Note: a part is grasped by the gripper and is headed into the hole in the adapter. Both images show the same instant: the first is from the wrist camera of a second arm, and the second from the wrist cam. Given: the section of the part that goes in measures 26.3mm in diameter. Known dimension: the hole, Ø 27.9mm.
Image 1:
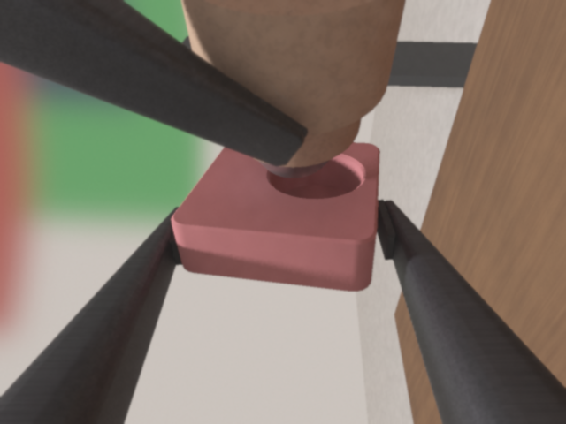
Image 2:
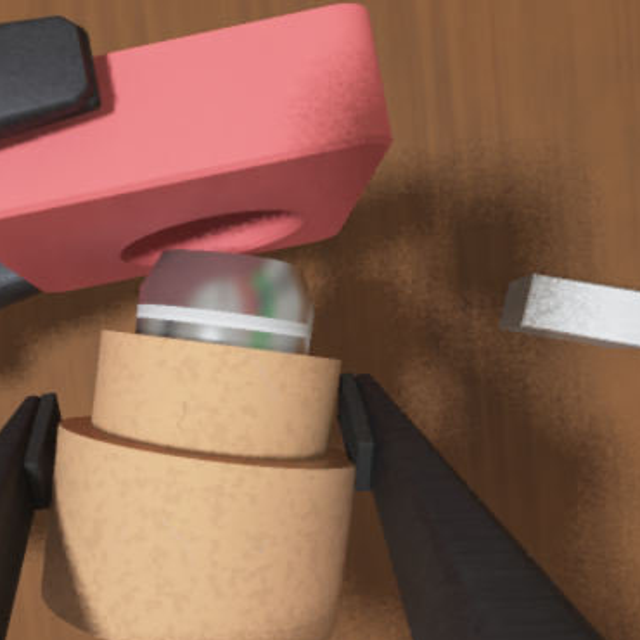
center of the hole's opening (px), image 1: (315, 172)
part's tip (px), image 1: (293, 151)
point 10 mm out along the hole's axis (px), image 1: (315, 141)
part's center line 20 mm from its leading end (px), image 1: (293, 96)
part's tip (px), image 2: (232, 261)
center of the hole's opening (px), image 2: (211, 240)
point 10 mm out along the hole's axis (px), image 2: (223, 302)
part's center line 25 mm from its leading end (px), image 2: (210, 426)
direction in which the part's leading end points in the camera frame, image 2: [0.12, -0.99, -0.11]
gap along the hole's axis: 5.2 mm
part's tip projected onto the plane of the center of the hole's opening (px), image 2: (225, 226)
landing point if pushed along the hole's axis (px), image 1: (294, 167)
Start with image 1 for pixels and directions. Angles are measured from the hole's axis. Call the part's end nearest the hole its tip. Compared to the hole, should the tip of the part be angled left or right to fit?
Right.
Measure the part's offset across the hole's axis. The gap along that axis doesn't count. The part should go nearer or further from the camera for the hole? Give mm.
Nearer, 3.5 mm.
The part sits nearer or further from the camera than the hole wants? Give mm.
Further, 3.5 mm.
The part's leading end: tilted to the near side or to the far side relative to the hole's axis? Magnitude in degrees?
18.7° to the far side
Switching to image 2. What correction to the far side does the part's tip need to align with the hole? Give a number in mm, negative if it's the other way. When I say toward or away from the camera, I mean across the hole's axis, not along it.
6.9
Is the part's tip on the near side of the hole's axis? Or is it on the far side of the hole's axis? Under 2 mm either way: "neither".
near side
